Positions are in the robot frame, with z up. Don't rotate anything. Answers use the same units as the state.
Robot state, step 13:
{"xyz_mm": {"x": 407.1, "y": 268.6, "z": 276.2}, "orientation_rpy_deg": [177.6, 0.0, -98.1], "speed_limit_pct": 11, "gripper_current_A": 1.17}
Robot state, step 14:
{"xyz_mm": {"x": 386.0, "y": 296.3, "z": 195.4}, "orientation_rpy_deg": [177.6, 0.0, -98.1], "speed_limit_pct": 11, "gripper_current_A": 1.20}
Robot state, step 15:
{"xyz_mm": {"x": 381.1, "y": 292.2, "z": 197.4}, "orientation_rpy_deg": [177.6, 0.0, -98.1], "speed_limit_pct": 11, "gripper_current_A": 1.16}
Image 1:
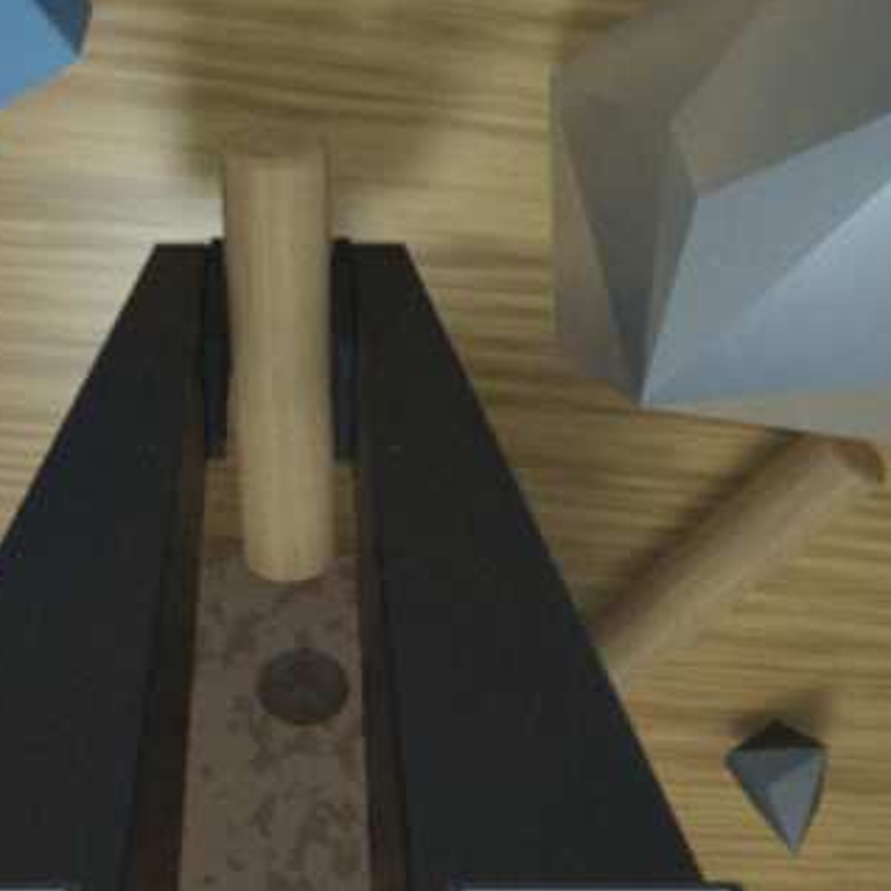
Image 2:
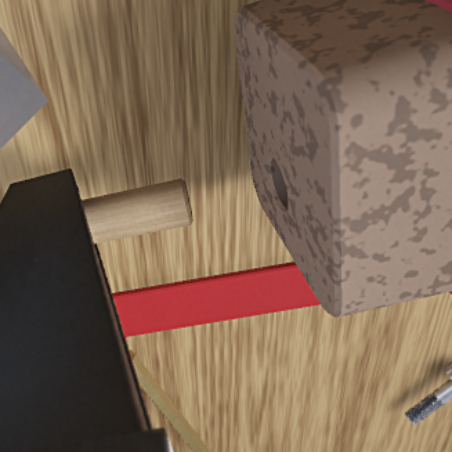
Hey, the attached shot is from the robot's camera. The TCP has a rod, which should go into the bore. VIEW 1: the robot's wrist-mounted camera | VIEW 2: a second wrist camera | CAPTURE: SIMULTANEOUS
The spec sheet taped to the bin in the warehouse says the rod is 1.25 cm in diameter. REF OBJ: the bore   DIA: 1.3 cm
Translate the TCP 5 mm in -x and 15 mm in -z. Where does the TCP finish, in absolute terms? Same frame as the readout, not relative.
{"x": 376.1, "y": 292.2, "z": 182.4}
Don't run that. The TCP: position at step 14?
{"x": 386.0, "y": 296.3, "z": 195.4}
